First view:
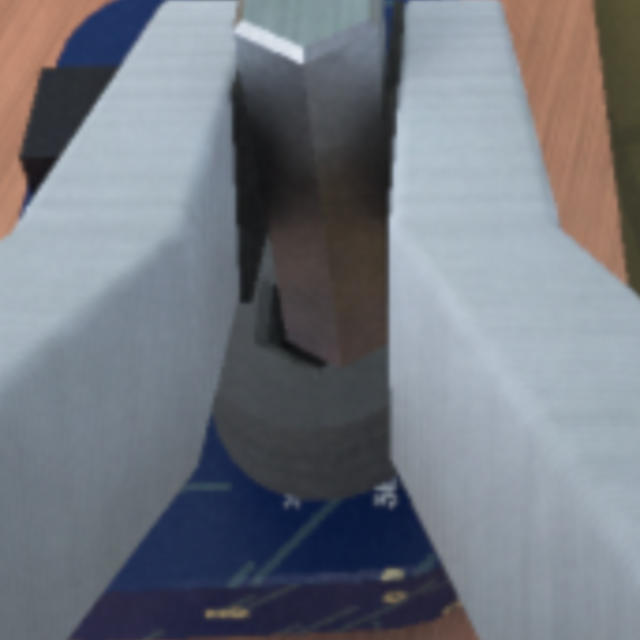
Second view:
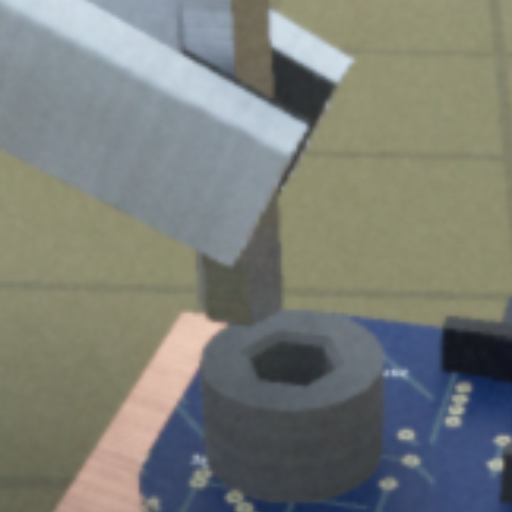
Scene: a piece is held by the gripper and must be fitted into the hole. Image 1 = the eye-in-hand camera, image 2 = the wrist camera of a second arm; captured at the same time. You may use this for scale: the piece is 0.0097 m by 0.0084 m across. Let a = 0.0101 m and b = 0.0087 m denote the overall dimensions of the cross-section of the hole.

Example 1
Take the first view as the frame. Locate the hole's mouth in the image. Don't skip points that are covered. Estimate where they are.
[321, 306]
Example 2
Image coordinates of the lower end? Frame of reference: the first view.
[345, 312]
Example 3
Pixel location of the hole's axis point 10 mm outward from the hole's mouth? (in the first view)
[313, 238]
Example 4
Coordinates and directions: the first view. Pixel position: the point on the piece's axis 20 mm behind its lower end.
[327, 161]
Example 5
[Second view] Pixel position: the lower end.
[241, 307]
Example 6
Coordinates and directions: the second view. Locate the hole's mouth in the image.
[292, 357]
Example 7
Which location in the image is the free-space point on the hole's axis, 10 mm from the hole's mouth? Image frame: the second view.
[290, 280]
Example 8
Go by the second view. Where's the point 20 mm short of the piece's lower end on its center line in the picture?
[230, 138]
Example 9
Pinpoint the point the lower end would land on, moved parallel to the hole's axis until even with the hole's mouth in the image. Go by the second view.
[243, 363]
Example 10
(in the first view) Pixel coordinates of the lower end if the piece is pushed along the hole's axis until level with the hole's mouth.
[350, 360]
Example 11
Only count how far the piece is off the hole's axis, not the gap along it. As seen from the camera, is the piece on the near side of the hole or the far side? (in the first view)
near
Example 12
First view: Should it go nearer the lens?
No
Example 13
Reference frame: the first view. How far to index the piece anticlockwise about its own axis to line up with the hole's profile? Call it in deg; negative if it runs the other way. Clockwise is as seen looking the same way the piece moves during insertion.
1
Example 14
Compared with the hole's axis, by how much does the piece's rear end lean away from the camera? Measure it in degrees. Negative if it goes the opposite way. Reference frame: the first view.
-1
